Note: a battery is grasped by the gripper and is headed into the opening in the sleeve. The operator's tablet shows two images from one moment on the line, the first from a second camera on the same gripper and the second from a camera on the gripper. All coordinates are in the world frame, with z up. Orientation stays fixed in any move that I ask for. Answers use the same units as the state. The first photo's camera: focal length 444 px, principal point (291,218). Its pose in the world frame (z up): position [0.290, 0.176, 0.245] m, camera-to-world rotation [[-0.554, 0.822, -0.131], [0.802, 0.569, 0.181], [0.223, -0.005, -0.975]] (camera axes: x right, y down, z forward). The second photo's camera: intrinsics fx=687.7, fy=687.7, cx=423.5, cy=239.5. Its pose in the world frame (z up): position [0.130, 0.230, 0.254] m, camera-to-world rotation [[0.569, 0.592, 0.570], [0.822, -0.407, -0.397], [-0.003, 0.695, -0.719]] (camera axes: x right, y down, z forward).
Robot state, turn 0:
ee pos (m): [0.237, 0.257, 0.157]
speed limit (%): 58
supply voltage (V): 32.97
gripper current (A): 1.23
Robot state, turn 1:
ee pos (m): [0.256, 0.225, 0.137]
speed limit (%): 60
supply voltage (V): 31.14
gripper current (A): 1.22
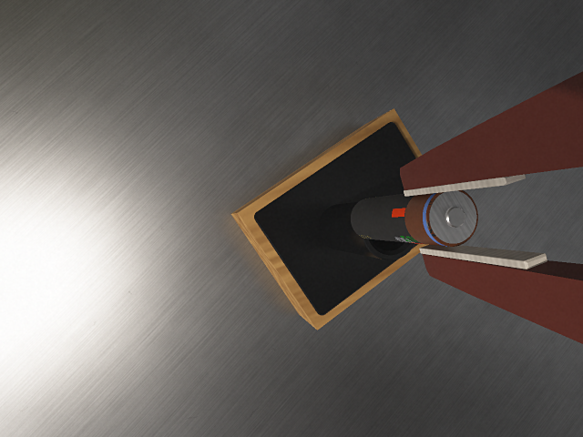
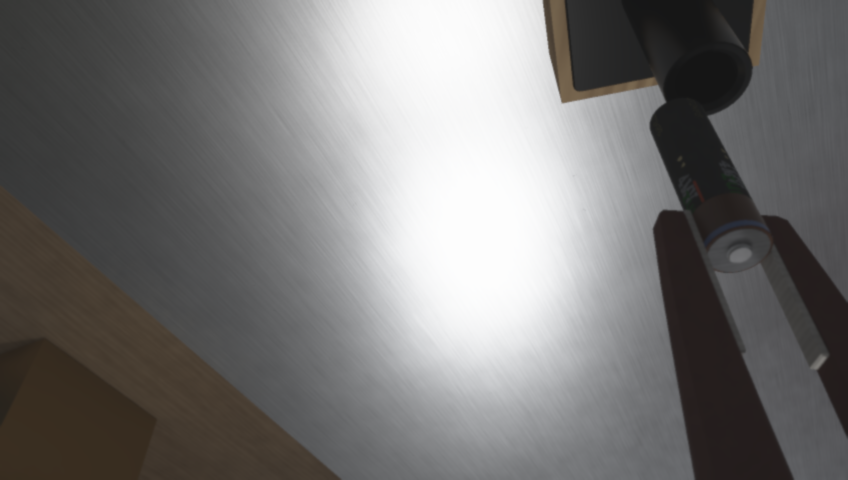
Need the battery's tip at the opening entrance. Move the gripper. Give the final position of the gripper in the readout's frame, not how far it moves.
[0.253, 0.236, 0.132]
